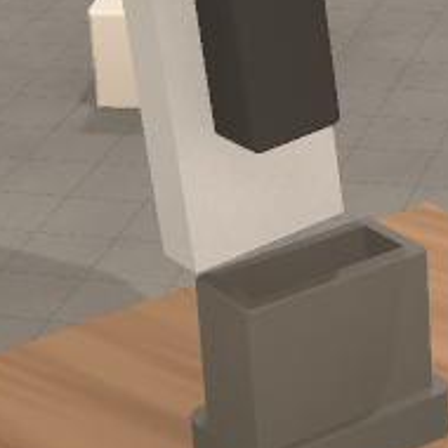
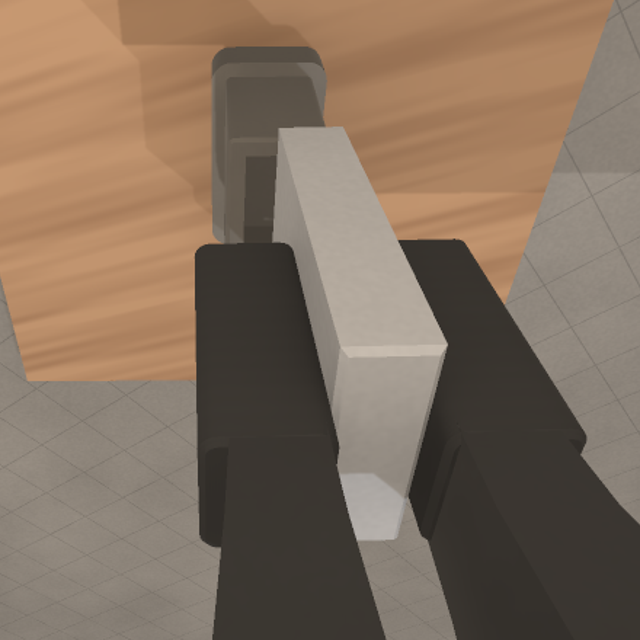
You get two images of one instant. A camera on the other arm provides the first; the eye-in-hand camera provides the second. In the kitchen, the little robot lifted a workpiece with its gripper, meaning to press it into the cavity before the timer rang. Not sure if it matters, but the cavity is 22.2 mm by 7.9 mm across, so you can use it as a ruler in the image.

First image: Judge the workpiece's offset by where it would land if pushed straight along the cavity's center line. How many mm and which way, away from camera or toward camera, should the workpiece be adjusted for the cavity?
0.7 mm away from the camera.
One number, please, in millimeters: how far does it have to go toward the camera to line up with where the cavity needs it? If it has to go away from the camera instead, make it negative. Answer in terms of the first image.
-0.7 mm
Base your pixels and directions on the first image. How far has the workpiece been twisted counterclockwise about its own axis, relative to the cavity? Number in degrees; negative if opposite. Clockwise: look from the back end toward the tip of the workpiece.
0.0
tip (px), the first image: (255,236)
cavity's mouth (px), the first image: (311,261)
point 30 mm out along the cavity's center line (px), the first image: (297,29)
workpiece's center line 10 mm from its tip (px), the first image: (244,161)
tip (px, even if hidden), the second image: (303,210)
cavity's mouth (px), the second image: (273,232)
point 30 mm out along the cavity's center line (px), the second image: (294,404)
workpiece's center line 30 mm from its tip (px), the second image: (350,378)
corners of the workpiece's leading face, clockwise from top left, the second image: (282,130), (337,129), (320,279), (273,280)
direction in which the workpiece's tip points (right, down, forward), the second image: [-0.02, -0.59, 0.80]
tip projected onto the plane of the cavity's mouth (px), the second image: (299,193)
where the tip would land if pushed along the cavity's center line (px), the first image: (257,267)
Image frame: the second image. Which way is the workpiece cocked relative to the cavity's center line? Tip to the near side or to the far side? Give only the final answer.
far side
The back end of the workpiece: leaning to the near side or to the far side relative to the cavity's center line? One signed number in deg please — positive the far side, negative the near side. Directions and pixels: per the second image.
-3.3
